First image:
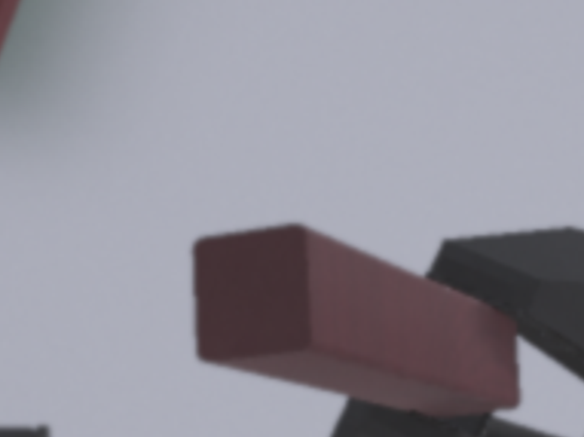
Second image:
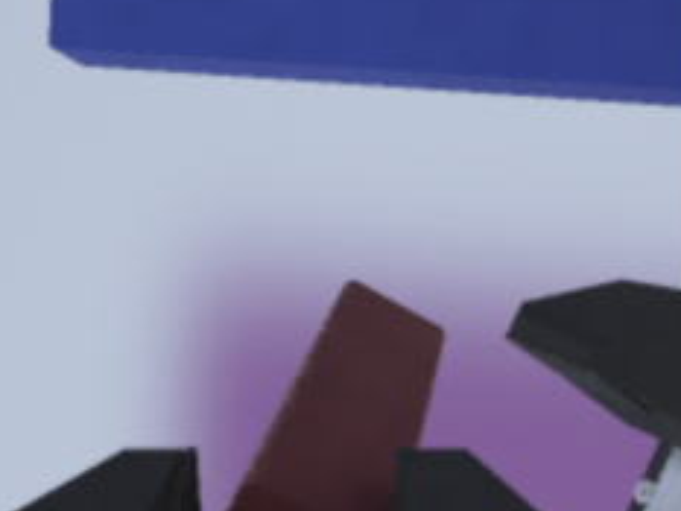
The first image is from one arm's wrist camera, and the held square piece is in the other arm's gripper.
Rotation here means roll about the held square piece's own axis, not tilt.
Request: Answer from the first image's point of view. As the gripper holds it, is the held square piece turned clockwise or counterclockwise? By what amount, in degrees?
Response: counterclockwise, 29 deg
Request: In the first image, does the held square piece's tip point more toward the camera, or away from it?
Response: toward
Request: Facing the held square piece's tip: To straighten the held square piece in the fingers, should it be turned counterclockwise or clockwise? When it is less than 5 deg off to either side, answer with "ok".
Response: clockwise
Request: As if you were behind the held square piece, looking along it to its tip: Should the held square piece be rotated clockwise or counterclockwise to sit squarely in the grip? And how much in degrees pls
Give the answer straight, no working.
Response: counterclockwise, 29 deg
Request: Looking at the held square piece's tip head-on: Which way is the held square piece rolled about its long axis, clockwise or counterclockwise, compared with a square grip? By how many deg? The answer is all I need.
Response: counterclockwise, 29 deg
